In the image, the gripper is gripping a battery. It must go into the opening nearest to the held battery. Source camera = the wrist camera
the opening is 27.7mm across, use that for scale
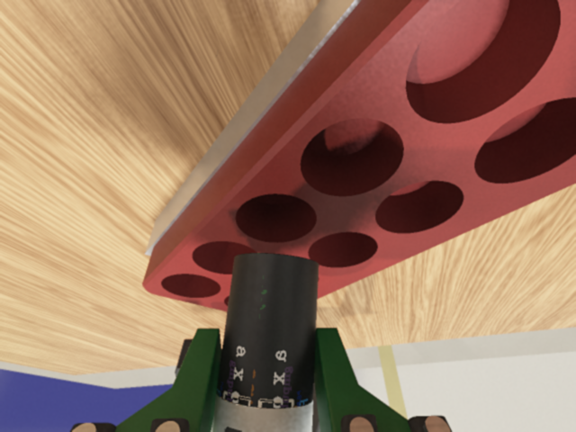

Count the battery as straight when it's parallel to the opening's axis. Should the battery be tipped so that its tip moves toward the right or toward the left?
Its tip should move toward the left.

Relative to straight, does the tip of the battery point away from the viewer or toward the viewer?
toward
